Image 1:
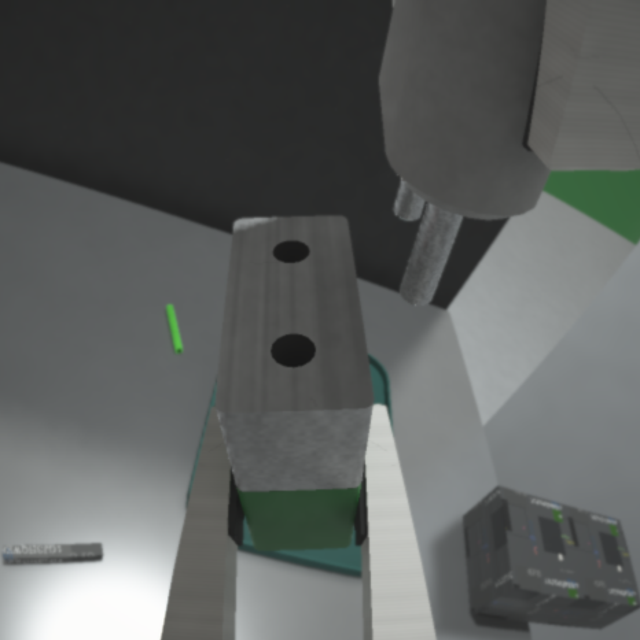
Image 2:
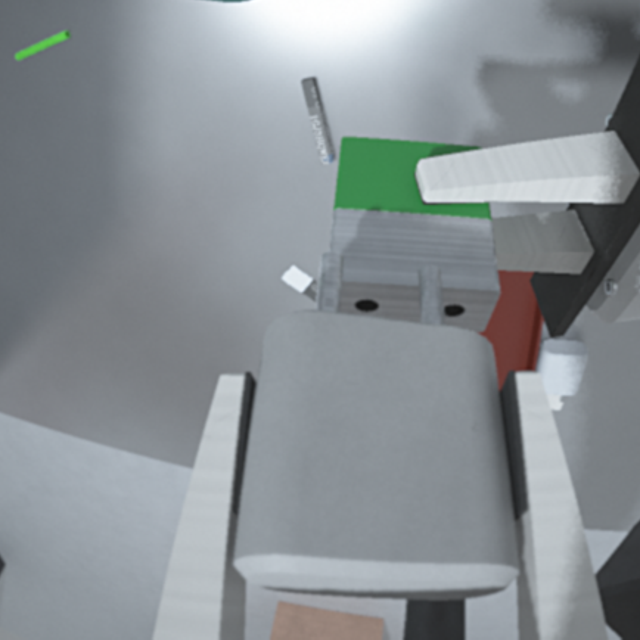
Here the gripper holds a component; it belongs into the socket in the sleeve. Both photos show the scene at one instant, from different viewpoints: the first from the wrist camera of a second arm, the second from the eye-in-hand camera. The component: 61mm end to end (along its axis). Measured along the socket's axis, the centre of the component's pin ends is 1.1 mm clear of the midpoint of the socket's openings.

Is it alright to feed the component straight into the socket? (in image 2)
Not yet. Tilt the component's back end 8° away from the viewer, pivoting on its tip. Roll it 7° anticlockwise, as seen from its back end. Move the component 6 mm to the right and 18 mm away from the viewer. Then slide it straight in.
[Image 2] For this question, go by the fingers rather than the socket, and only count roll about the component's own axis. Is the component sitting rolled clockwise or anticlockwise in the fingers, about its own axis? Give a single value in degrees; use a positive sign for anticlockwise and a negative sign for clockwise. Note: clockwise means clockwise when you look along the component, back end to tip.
-12
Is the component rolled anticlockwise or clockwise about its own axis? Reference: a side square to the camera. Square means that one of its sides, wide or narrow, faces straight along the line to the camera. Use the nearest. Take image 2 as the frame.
Clockwise
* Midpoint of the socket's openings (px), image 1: (292, 295)
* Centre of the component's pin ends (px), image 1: (410, 251)
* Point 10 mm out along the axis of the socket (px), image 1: (289, 235)
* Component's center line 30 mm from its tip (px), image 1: (469, 53)
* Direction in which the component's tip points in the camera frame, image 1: [-0.12, 0.68, 0.73]
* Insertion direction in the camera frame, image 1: [0.01, 0.69, 0.73]
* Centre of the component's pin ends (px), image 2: (381, 264)
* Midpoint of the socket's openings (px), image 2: (410, 308)
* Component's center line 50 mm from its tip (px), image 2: (379, 518)
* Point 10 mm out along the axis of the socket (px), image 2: (410, 348)
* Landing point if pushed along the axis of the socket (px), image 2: (381, 259)
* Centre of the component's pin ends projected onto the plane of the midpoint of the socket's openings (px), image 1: (409, 257)
